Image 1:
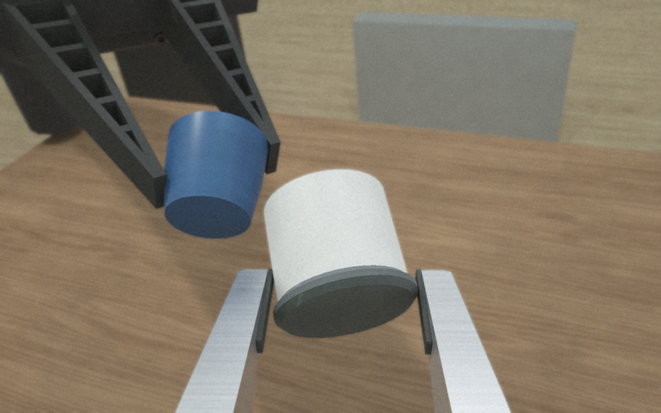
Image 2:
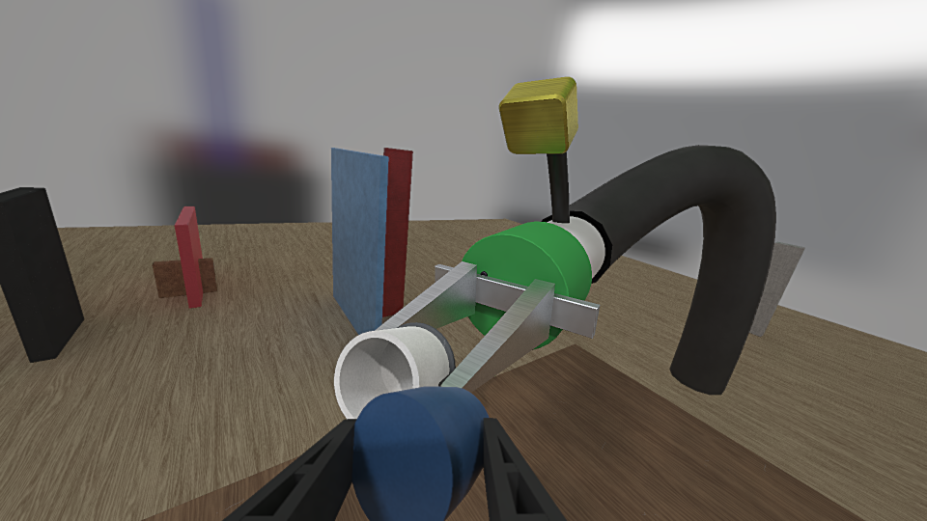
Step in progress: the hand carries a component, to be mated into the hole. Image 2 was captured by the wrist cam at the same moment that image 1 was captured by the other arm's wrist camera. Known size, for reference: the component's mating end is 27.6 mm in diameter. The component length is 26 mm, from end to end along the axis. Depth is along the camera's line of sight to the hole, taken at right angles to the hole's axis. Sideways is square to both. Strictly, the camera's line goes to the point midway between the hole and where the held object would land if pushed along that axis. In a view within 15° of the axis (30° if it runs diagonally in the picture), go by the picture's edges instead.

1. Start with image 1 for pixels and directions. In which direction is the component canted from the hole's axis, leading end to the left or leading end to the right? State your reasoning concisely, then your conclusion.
Leading end at [208, 218]
20 mm back along its center line: [216, 159]
If it were straight, that would be at [202, 159]
The difference has a component of 14.1 px to the right
At about 3.51 px/mm, that's 14.1 / 3.51 = 4.0 mm
Its rear end leans asin(4.0 / 20) = 12° that way, so its leading end points to the left
Answer: Left

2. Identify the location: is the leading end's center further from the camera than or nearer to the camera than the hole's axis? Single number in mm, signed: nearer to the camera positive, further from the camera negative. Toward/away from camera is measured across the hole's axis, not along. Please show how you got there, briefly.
Image 1: leading end at [208, 218], hole at [324, 205]
Image 2: leading end at [456, 429], hole at [374, 381]
Let g be the gap along the axis, d the offset away from image 1's camera, and s the offset to the right in image 1
s ≈ -31.6 mm
In image 1 it looks 3.2 mm out along the axis: 0.86 g - 0.51 d - 0.06 s = 3.2
In image 2 it looks 20.6 mm across the axis (down is positive): 0.82 d - 0.57 s = 20.6
Solving: g = 3.4 mm, d = 3.2 mm
Answer: -3.2

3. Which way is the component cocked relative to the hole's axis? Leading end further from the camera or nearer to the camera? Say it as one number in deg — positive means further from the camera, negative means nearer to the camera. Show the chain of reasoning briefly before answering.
Leading end at [208, 218]
20 mm back along its center line: [216, 159]
If it were straight, that would be at [202, 159]
The difference has a component of 0.4 px further from the camera
At about 2.1 px/mm, that's 0.4 / 2.1 = 0.2 mm
Its rear end leans asin(0.2 / 20) = 1° that way, so its leading end points nearer to the camera
Answer: -1
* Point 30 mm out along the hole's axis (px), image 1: [306, 120]
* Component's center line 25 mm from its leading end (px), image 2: [397, 462]
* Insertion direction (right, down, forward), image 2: [0.33, 0.14, 0.94]
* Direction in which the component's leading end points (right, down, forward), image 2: [0.51, 0.16, 0.85]
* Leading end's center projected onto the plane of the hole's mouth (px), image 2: [459, 425]
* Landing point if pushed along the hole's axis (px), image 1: [209, 229]

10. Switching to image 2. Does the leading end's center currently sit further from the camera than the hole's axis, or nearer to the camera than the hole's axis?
Nearer
